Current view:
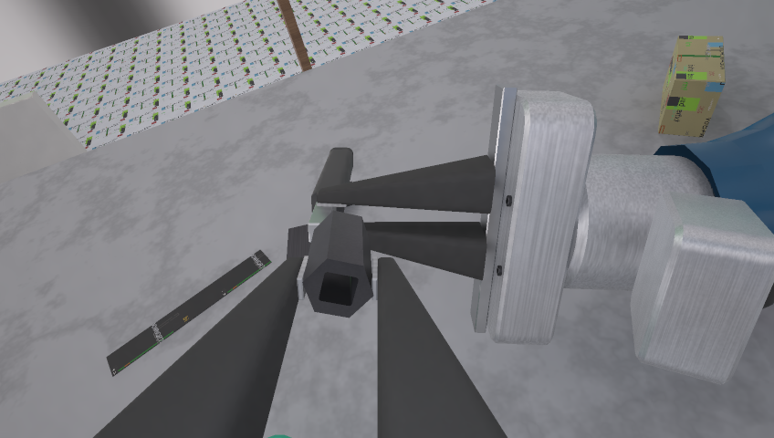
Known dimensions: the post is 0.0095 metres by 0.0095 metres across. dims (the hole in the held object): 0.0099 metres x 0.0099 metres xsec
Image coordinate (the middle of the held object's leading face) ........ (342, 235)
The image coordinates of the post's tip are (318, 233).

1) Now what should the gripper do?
Swing the held object's back end 2.6° to the left, pivoting on its leading end. Roll it 14.0° anticlockwise, as seen from its back end. Move the held object 9.2 mm to the left and 15.5 mm further from the camera. Then guide it straight on.
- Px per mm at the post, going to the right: 2.3
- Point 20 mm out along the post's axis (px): (312, 255)
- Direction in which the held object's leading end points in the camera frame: [-0.07, -0.39, 0.92]
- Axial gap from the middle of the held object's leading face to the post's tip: 28.3 mm
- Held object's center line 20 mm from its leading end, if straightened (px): (337, 261)
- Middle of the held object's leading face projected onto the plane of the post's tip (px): (347, 207)
